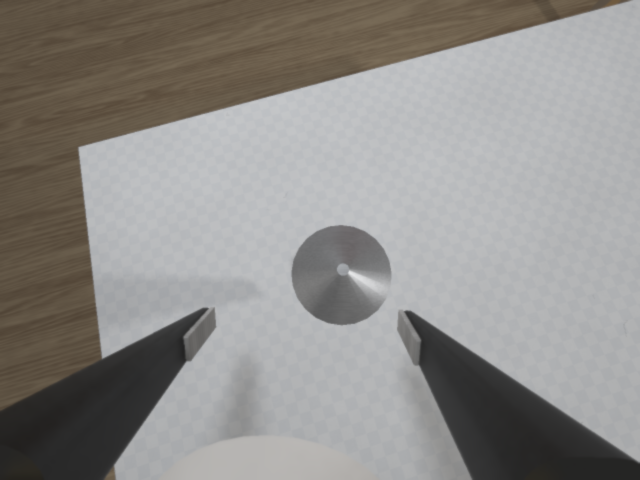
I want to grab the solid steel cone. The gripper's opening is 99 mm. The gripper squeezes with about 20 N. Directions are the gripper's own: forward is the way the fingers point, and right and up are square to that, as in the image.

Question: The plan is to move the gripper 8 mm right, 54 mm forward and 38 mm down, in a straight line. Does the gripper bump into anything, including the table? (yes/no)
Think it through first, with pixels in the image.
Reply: Path of the gripper's tip: [306, 318] to [321, 330]
Height above the table: 58 mm to -7 mm
After 57 mm, a finger hits the table at [251, 335].
Answer: yes

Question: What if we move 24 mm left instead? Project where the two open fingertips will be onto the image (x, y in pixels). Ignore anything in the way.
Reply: [171, 316] and [352, 318]
